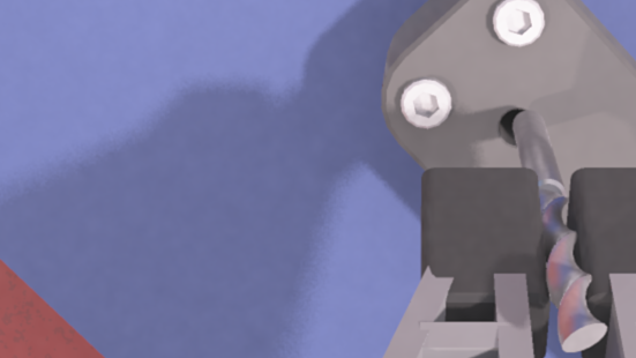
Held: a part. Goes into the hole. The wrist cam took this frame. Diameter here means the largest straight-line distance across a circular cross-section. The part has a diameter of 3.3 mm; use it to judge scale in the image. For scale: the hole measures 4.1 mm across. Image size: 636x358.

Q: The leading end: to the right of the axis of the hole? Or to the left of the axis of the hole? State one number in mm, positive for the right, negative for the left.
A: 1.2

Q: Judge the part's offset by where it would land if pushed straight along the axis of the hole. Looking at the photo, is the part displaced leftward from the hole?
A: No

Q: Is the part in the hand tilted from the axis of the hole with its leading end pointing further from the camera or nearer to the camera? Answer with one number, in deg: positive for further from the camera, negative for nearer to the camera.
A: -1
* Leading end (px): (528,124)
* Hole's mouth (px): (518,127)
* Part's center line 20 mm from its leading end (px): (545,189)
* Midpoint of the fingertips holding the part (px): (551,199)
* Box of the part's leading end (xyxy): [512, 109, 544, 139]
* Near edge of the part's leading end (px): (525,109)
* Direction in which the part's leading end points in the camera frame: [0.00, -0.25, 0.97]
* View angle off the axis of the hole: 16°
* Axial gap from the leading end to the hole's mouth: 2.8 mm
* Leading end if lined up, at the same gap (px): (519,135)
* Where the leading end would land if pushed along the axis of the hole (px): (526,117)
